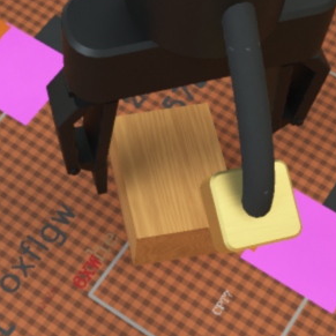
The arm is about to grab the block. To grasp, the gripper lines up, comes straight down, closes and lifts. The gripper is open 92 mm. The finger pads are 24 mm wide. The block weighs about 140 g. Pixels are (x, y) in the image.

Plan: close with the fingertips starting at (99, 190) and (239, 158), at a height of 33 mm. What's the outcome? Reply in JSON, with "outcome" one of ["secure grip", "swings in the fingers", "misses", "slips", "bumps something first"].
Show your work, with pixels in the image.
Way in: clear.
The fingers overlap it by 9 mm from their tips.
Width at the pads: 65 mm
Once gripped, the pads press on it about 5° from head-on.
Weight: about 140 g
Center of mass: (171, 183), 1 mm horizontally from the middle of where it's gripped
The pads can hold that.
Answer: {"outcome": "secure grip"}
